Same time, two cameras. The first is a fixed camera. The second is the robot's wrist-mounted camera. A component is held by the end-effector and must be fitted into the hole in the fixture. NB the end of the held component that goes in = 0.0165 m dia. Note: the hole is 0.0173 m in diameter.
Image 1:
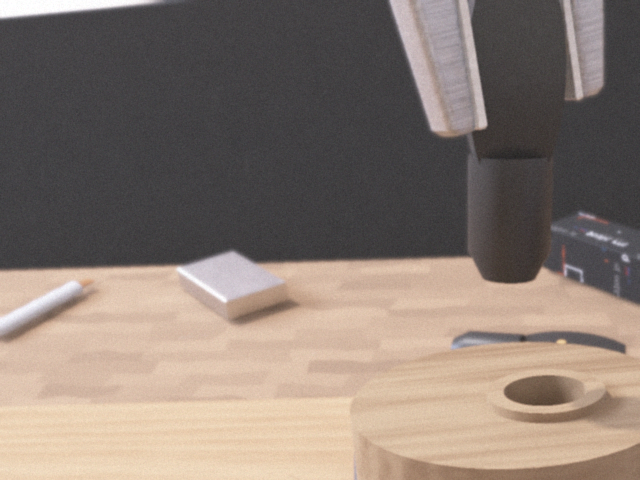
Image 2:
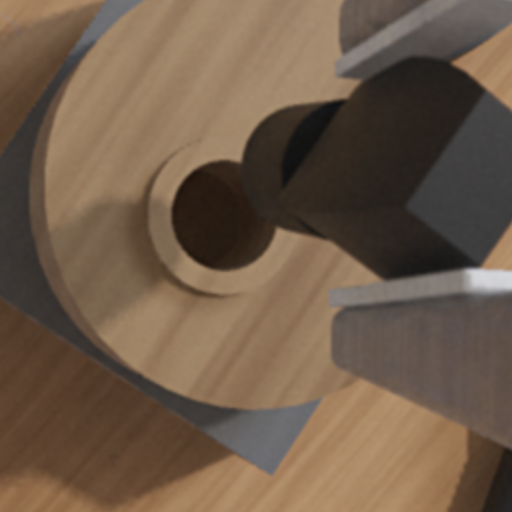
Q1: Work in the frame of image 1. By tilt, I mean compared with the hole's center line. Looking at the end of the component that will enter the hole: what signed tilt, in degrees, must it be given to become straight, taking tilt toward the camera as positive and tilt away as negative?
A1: -2.0°
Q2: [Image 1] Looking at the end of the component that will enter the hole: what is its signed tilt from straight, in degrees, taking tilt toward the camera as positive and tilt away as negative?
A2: 2.0°
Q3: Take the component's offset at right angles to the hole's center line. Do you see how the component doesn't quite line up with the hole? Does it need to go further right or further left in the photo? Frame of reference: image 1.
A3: It needs to go further right.
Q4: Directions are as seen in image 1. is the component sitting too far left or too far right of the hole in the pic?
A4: too far left
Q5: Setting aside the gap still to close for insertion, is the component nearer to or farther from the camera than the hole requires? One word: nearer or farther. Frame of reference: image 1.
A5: nearer
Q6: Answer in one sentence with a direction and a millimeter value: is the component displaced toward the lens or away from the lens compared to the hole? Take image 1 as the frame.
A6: It is displaced 2.1 mm toward the lens.
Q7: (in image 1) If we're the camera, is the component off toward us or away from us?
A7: toward us
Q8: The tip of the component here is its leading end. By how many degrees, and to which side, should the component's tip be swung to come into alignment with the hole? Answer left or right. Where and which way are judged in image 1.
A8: 4.8 degrees, right
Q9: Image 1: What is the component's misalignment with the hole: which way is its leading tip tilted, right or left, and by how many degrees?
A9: Left, 4.8 degrees
